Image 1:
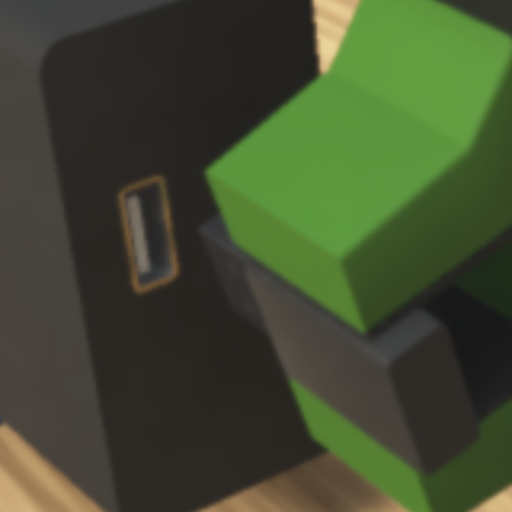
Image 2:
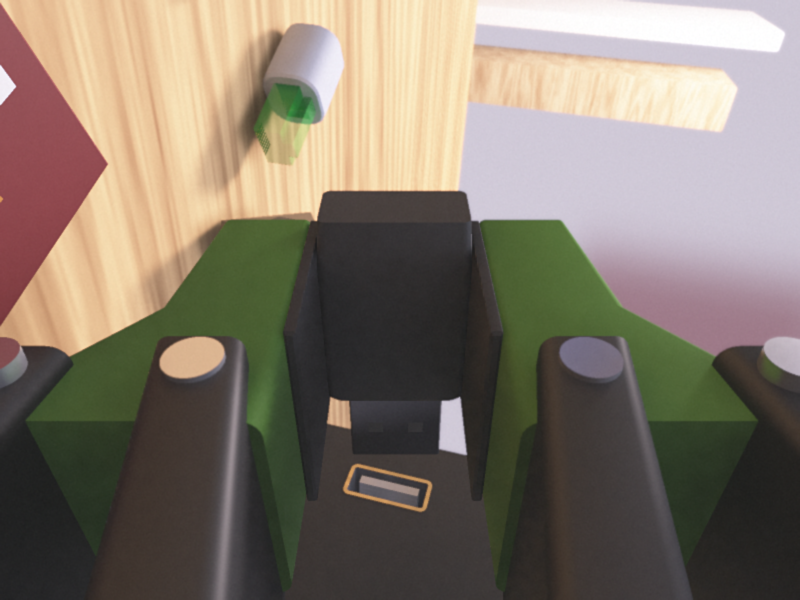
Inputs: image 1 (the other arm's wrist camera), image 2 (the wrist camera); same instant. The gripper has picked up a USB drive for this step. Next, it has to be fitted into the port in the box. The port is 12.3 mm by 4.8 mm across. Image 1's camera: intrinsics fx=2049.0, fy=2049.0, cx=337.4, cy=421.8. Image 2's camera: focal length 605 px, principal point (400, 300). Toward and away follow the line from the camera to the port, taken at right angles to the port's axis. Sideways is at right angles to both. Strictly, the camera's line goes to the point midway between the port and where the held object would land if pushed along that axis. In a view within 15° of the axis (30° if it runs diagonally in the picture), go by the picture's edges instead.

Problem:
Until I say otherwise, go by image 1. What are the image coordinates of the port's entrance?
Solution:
(148, 234)
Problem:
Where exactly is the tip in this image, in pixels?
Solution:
(230, 257)
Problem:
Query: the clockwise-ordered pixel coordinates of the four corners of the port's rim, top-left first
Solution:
(123, 193), (159, 179), (173, 274), (138, 288)
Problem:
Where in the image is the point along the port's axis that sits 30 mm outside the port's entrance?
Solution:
(294, 332)
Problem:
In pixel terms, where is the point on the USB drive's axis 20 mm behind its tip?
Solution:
(334, 331)
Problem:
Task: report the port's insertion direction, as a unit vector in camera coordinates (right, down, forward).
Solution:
[-0.57, -0.40, 0.72]
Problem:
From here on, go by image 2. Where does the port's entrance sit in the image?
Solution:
(387, 487)
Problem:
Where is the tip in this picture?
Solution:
(395, 442)
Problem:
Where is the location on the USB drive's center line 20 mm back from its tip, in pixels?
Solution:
(395, 332)
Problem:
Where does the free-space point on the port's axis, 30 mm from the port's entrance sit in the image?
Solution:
(393, 342)
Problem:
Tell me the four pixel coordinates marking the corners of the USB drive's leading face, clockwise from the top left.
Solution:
(354, 430), (437, 430), (439, 455), (352, 455)
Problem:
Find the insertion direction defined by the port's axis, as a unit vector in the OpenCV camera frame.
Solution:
[-0.03, 0.80, 0.59]
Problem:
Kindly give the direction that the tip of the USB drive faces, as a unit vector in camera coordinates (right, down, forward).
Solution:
[0.00, 0.81, 0.59]
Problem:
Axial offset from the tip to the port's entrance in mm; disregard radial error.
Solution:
13.9 mm
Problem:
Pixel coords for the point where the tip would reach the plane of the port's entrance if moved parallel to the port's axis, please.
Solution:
(393, 502)
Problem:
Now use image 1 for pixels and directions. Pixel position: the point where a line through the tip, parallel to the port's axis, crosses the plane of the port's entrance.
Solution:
(166, 215)
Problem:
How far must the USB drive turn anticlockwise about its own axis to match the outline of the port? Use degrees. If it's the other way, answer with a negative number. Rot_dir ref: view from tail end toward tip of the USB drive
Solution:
-15
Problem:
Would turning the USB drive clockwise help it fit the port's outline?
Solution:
Yes.
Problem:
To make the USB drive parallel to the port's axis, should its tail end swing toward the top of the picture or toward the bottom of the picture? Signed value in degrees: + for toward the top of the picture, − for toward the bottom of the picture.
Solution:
1
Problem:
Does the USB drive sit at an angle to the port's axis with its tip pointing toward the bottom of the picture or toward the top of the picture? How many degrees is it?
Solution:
1 deg up
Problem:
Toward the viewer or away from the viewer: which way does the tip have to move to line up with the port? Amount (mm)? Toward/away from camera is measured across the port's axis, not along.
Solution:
0.5 mm toward
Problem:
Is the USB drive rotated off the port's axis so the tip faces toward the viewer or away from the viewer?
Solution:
toward
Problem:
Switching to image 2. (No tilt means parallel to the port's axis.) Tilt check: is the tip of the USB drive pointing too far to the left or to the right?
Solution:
right
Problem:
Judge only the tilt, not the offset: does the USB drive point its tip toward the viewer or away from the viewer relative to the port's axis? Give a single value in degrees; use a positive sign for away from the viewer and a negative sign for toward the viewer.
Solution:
0
